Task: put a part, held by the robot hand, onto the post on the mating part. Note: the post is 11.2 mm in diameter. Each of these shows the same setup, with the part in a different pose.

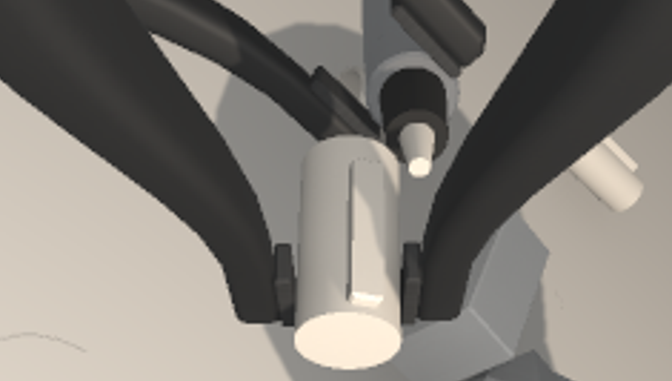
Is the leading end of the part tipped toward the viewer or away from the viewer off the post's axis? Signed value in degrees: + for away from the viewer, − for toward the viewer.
-14
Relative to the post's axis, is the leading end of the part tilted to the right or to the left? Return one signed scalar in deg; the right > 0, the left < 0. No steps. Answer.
3
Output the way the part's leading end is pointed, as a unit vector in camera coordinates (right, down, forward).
[-0.01, -0.89, 0.46]

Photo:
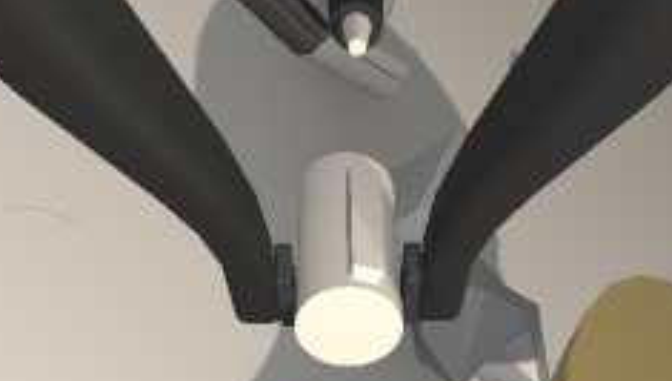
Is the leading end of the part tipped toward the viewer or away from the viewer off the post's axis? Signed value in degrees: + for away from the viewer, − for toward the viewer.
-1
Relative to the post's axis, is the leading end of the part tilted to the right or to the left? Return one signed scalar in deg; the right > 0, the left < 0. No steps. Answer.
0
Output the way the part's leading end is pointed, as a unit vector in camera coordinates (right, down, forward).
[-0.04, -0.75, 0.65]

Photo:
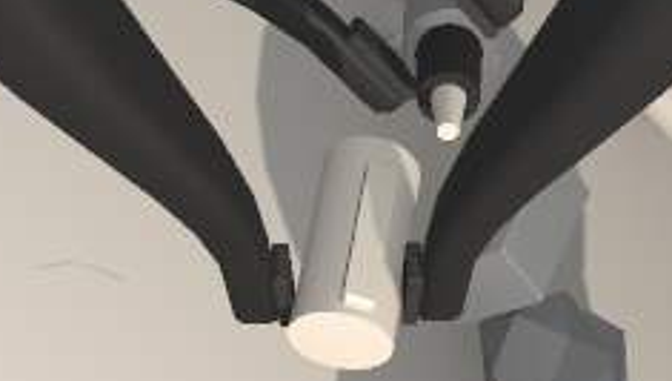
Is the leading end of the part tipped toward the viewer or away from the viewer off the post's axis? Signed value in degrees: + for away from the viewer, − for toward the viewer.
-8
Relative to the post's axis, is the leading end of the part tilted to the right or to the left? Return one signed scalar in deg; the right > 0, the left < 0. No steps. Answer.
5
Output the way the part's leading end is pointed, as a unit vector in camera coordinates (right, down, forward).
[0.14, -0.88, 0.45]

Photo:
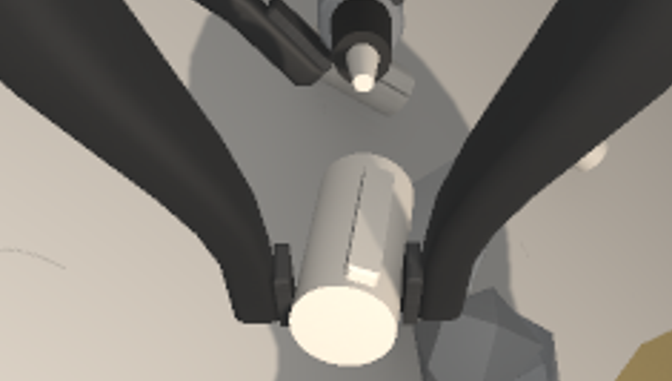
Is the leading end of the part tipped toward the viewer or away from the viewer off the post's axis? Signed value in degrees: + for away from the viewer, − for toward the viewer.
1
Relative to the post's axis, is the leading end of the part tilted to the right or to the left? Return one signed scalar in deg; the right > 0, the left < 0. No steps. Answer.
8
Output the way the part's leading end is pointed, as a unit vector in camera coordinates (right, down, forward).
[0.09, -0.75, 0.66]

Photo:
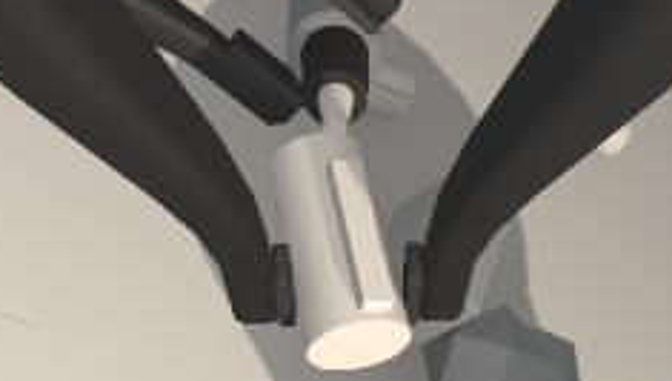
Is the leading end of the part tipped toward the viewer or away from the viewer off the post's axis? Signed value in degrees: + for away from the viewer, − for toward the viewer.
-17
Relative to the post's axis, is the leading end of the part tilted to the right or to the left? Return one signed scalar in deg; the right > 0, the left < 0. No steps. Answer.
-11
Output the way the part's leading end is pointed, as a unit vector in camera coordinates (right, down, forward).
[-0.21, -0.91, 0.35]

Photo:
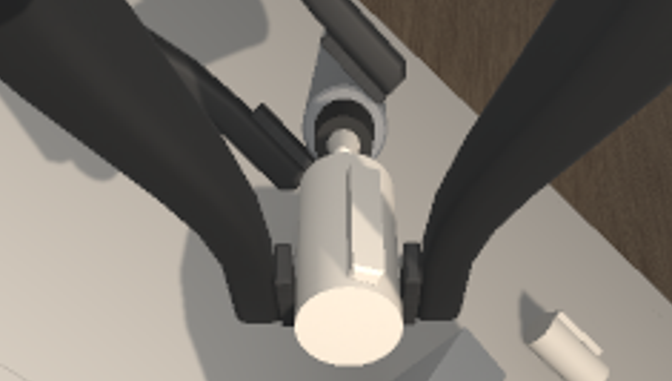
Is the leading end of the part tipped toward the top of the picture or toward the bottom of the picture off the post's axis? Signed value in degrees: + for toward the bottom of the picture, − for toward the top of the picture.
-20
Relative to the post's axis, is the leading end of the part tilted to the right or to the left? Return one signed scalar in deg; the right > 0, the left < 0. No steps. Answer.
-1
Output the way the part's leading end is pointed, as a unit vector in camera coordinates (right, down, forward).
[-0.04, -0.75, 0.65]

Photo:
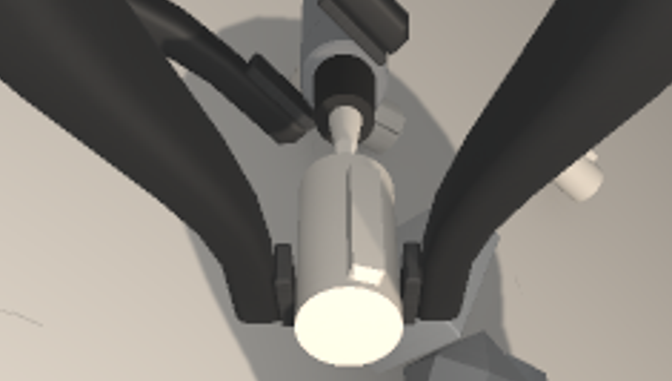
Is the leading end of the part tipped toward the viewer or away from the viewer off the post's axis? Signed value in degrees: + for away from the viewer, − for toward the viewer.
0
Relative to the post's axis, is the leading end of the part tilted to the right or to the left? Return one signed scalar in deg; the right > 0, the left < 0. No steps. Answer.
0
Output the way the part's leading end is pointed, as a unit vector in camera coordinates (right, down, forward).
[-0.04, -0.75, 0.65]

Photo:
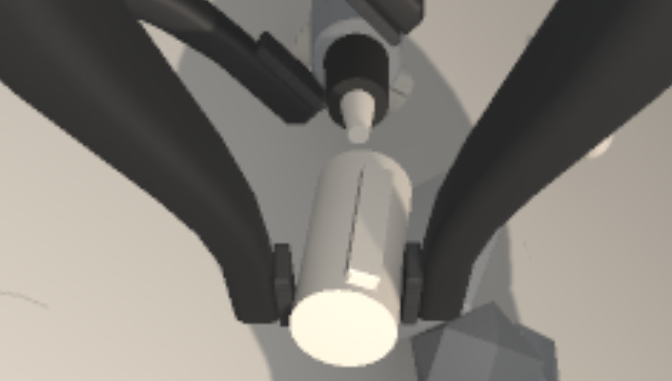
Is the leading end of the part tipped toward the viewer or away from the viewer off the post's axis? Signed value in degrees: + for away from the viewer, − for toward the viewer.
2
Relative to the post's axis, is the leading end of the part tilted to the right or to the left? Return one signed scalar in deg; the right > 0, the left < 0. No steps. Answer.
7
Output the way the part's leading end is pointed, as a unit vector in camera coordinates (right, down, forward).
[0.08, -0.77, 0.63]
